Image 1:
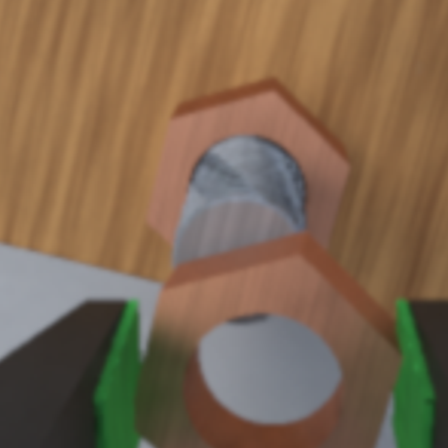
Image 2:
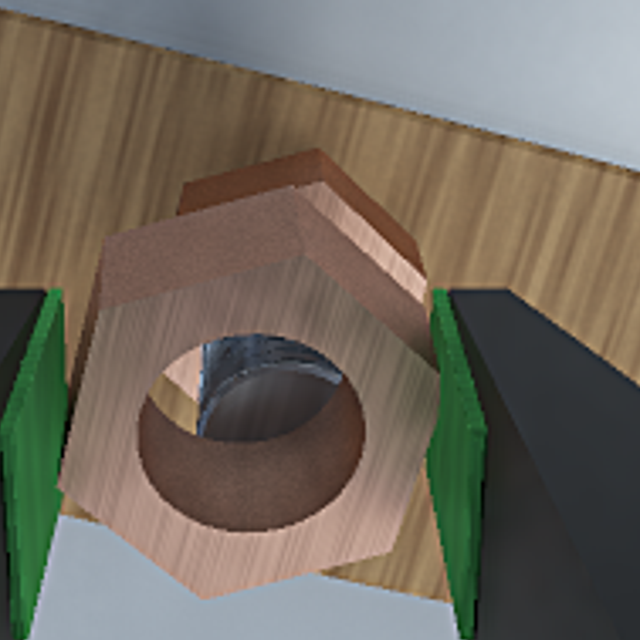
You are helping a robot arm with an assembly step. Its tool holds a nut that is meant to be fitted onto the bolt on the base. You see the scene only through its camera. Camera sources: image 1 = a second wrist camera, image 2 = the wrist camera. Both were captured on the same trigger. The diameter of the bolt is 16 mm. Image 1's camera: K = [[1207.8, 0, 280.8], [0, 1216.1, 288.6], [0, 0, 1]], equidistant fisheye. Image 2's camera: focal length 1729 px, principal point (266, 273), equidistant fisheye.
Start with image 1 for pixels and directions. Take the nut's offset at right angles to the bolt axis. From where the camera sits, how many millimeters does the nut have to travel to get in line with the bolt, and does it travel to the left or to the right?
4.3 mm, to the left
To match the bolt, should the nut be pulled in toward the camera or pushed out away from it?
Pulled in
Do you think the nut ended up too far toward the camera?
No
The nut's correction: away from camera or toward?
Toward the camera.
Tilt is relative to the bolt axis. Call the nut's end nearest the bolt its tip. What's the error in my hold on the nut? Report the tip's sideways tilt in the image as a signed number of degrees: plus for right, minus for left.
4°
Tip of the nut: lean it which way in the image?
Left
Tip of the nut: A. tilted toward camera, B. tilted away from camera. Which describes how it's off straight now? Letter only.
B
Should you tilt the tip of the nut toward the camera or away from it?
toward
